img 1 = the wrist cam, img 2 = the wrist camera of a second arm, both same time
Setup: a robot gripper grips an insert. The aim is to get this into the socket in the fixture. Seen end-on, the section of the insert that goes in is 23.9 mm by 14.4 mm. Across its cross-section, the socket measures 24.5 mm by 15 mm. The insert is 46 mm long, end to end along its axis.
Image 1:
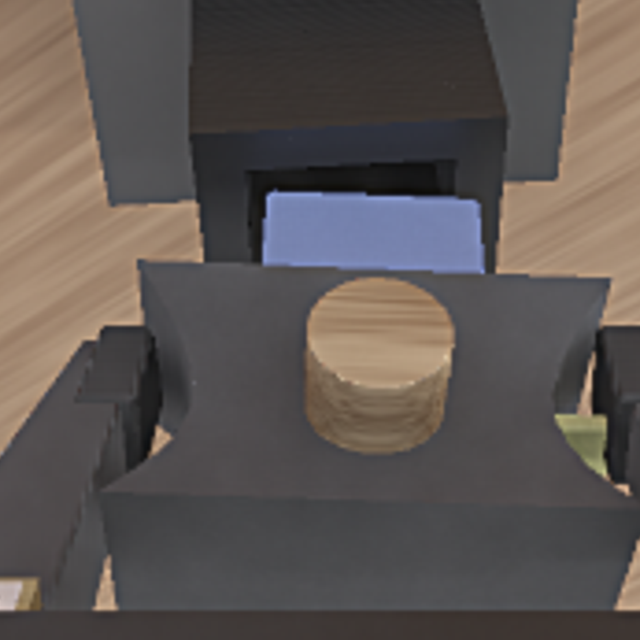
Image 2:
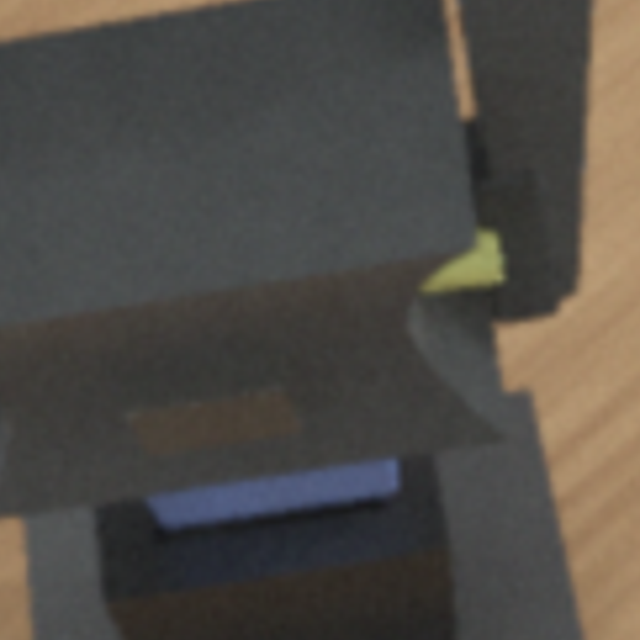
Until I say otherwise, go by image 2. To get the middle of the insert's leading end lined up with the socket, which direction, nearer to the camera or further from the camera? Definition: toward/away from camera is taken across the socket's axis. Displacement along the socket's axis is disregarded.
Further
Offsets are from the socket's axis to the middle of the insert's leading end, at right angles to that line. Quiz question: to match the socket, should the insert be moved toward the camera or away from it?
Away from it
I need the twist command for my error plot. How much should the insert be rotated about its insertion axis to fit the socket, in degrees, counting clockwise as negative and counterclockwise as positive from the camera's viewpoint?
3°
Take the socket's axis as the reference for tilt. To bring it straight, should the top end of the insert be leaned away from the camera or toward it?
Lean it 2 degrees away from the camera.
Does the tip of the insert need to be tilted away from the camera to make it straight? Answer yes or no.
no
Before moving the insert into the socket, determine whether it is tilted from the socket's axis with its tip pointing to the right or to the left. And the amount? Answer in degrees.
Right, 5 deg
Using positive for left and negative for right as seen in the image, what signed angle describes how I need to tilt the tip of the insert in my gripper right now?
5°
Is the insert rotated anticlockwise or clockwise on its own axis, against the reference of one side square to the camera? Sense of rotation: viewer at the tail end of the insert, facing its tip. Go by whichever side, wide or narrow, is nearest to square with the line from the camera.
Clockwise
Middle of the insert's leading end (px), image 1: (370, 238)
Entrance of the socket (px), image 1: (351, 213)
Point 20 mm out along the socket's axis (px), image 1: (365, 336)
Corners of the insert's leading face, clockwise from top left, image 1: (273, 191), (472, 199), (460, 282), (272, 274)
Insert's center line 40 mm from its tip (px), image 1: (368, 527)
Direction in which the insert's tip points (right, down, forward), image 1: [0.00, -0.73, 0.69]
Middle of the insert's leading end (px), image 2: (276, 449)
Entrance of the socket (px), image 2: (261, 464)
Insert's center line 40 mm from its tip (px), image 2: (167, 202)
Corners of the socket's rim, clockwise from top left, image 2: (139, 422), (367, 386), (388, 507), (152, 545)
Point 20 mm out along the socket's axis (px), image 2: (231, 350)
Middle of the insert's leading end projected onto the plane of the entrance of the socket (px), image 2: (280, 468)
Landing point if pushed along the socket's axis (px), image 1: (367, 218)
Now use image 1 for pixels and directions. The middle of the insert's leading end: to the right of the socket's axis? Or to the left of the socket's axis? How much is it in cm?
Right, 0.2 cm
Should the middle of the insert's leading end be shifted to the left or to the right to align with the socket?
Left
